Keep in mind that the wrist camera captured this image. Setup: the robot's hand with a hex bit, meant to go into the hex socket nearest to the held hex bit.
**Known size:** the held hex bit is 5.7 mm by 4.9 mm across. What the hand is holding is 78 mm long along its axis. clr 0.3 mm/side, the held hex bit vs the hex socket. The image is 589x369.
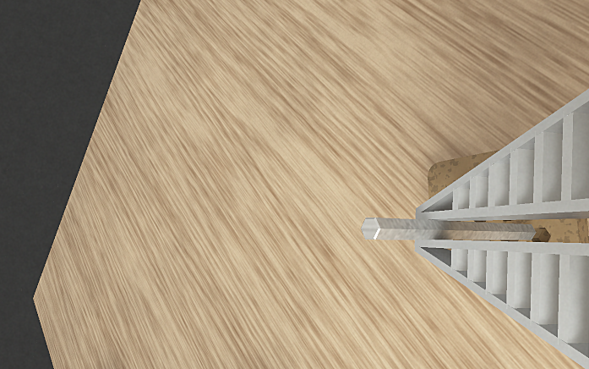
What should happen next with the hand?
Roll the hex bit 5.5° counterclockwise, as seen from its back end. Shift the hex bit 1.2 mm down in the image and 2.8 mm closer to the camera. Then guide it straight in.
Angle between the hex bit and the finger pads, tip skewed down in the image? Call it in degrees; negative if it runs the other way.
-1.0
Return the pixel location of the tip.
[527, 232]
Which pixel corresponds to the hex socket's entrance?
[540, 236]
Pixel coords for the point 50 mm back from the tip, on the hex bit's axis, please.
[439, 230]
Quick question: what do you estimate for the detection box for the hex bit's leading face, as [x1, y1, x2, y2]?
[518, 224, 536, 240]
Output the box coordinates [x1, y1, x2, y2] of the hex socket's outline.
[530, 227, 550, 245]
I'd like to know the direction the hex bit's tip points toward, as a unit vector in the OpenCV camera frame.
[0.77, 0.01, 0.64]
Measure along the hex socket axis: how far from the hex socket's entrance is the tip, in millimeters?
2.9 mm
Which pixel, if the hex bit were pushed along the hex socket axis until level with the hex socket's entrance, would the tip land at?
[531, 232]
